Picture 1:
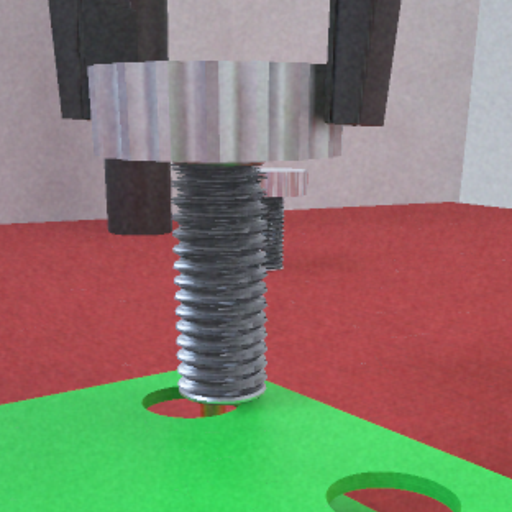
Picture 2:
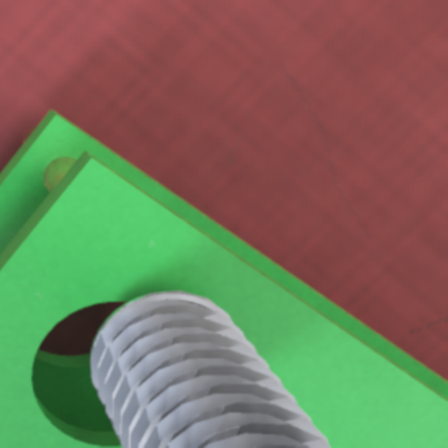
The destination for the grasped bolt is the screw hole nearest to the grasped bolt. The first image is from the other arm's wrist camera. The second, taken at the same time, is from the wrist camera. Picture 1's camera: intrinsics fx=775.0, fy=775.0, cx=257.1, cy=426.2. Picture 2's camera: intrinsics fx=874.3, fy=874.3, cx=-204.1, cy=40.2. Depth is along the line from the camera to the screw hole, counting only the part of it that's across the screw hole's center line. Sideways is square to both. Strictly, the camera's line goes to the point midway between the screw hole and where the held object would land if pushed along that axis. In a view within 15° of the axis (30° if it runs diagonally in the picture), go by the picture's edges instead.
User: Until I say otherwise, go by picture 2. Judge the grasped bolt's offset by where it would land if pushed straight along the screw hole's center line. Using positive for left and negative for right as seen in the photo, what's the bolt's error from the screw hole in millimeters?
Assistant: -5.6 mm
